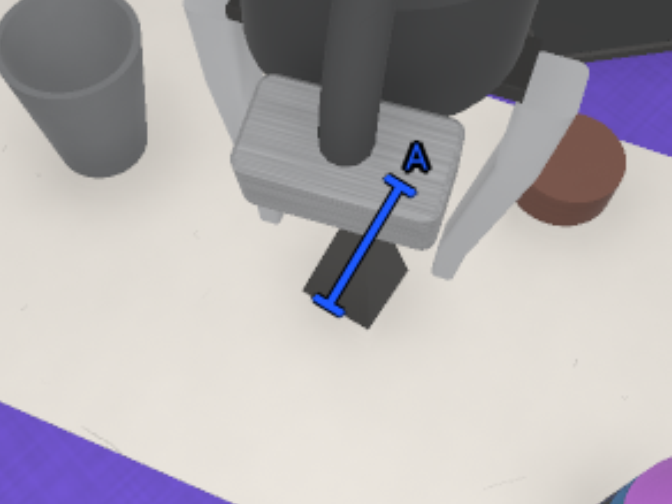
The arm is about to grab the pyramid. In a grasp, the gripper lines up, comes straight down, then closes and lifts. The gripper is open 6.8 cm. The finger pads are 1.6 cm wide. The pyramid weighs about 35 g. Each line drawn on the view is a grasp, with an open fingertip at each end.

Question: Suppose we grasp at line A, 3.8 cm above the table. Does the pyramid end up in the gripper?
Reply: Yes
